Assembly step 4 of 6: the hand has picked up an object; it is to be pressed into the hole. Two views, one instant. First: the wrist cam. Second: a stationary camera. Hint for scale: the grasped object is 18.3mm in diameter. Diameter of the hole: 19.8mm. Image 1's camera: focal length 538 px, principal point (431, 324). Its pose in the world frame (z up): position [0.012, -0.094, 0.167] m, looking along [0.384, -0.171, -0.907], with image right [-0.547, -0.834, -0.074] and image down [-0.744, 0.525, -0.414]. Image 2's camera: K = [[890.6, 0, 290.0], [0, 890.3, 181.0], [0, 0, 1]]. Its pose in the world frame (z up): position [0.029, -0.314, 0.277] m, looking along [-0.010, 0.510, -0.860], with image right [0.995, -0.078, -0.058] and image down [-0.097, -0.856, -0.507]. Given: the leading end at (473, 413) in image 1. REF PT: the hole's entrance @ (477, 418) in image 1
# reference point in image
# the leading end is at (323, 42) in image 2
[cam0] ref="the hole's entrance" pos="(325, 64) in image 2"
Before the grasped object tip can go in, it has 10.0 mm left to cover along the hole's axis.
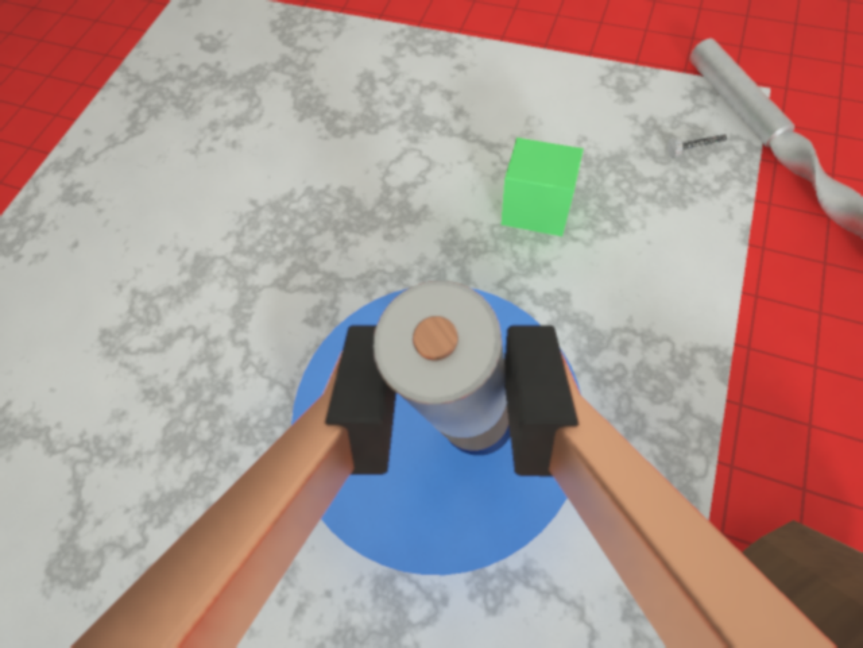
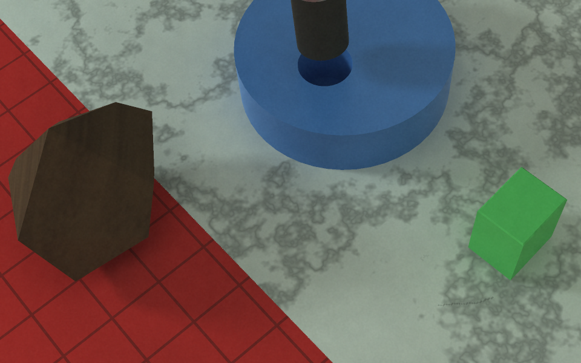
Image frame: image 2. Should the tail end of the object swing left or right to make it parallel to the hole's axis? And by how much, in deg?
right, 2.8°
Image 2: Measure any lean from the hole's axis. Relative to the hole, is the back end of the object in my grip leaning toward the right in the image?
No
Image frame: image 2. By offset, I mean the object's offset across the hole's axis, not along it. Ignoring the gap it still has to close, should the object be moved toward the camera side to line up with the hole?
Yes
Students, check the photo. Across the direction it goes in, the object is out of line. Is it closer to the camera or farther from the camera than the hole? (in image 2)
Farther
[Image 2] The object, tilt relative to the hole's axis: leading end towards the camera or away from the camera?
towards
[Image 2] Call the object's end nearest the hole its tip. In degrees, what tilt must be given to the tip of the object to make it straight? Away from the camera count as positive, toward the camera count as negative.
+6.9°
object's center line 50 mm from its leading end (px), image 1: (449, 365)
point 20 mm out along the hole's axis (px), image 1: (478, 397)
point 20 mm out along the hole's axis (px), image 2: (323, 27)
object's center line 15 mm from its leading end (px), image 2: (319, 10)
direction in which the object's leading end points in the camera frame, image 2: [0.11, 0.60, 0.79]
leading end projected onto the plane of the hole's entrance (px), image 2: (323, 60)
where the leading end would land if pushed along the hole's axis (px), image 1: (473, 423)
